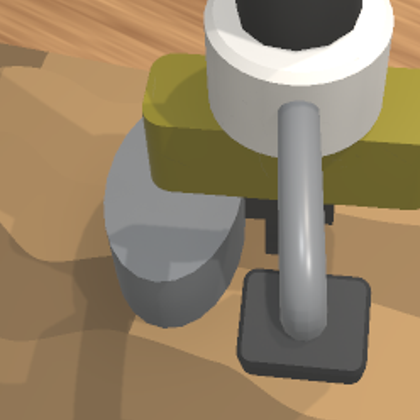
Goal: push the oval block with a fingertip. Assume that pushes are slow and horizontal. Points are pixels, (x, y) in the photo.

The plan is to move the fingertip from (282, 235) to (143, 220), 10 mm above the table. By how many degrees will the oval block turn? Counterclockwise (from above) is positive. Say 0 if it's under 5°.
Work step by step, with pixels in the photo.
In the photo, it goes mostly left.
The center of mass is at (177, 210). Projected to the push's height, it's at (179, 224).
The push's line passes through the center of mass.
Pushing left, through the center of mass, slides it with almost no turn.
Answer: 0
